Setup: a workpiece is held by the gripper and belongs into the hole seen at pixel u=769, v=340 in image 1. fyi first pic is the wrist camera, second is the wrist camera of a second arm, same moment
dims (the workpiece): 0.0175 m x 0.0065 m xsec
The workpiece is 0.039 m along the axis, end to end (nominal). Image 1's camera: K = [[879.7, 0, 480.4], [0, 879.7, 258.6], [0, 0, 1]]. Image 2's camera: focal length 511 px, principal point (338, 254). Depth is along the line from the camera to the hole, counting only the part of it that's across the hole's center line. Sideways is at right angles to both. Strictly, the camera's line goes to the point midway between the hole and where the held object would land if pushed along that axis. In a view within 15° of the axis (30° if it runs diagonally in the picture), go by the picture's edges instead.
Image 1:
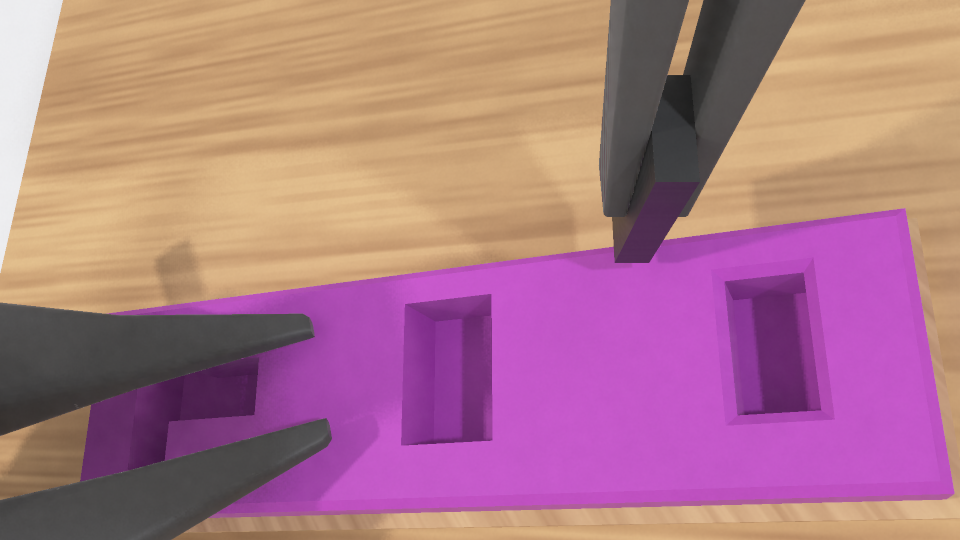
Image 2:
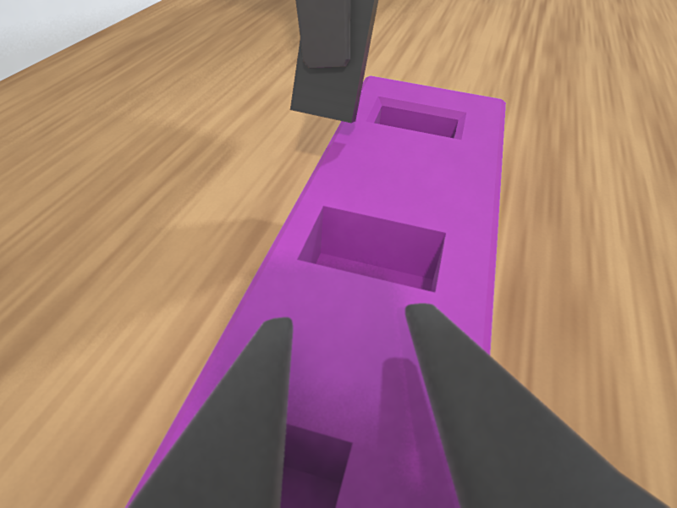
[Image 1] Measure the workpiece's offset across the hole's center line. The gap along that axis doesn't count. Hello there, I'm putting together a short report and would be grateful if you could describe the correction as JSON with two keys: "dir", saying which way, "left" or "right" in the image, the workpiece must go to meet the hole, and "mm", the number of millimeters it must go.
{"dir": "right", "mm": 11.4}

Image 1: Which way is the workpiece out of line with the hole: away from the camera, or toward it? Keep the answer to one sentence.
It is out of line away from the camera.

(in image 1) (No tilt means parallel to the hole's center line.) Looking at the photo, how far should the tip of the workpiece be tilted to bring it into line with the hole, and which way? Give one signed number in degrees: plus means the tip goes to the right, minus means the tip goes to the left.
20.2°

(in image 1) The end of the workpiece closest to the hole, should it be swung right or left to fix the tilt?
It should be swung right.

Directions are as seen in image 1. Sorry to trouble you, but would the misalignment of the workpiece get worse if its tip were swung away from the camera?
Yes
